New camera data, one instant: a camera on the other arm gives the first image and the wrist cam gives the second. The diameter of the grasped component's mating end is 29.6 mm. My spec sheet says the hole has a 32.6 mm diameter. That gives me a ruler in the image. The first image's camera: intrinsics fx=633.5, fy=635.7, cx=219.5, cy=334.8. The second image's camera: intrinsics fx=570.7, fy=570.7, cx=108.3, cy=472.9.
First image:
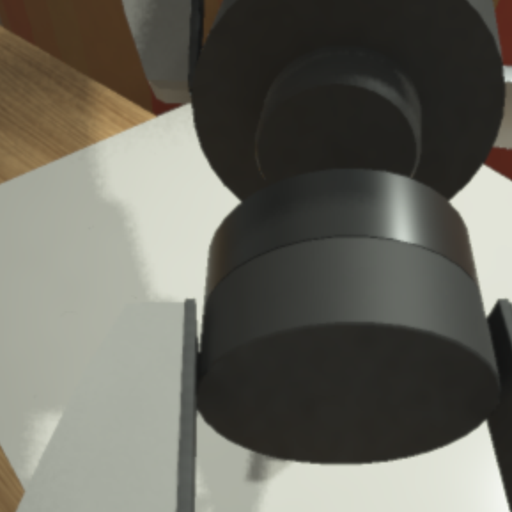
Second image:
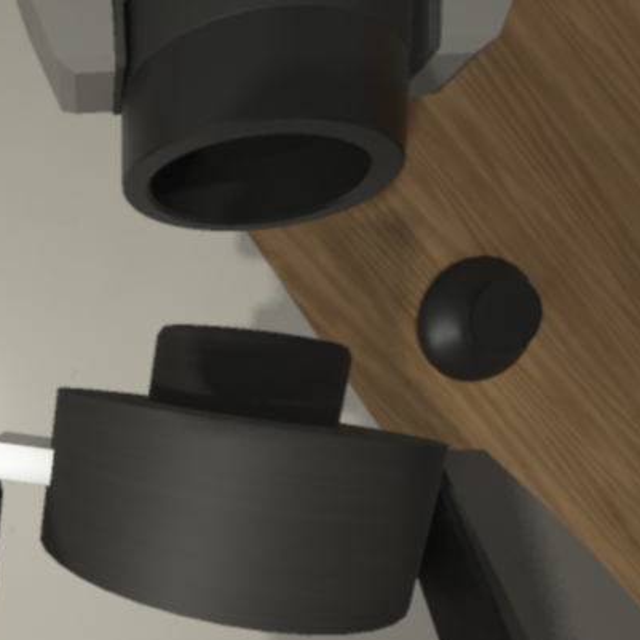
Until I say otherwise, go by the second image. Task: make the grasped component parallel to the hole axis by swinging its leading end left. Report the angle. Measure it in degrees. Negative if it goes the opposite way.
9

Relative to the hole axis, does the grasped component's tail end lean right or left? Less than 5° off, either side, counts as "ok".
left

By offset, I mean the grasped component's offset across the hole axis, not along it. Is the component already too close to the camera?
Yes

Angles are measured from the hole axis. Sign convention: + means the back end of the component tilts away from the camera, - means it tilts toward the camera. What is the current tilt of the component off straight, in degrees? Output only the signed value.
+3
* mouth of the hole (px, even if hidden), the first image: (334, 265)
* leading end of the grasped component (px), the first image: (334, 157)
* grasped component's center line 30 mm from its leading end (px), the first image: (346, 71)
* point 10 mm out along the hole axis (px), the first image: (332, 220)
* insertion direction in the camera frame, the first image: [-0.06, 0.83, -0.55]
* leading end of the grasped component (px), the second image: (252, 338)
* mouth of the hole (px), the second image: (255, 188)
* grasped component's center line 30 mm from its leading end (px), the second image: (220, 525)
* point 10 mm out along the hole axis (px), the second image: (253, 254)
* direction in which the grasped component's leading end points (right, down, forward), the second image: [0.13, -0.98, -0.17]
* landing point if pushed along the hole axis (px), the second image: (255, 181)
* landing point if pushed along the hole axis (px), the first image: (340, 256)

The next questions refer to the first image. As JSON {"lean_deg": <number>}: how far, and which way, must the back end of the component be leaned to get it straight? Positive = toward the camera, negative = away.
{"lean_deg": 6}

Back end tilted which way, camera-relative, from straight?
Away from the camera.
